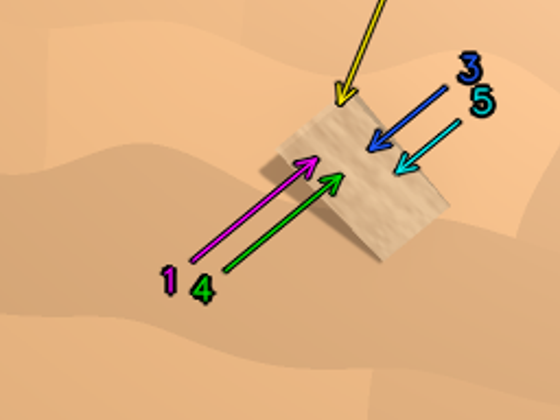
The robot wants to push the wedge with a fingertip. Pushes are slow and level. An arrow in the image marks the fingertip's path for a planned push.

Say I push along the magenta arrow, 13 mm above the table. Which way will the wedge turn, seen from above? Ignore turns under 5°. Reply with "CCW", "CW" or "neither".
CW
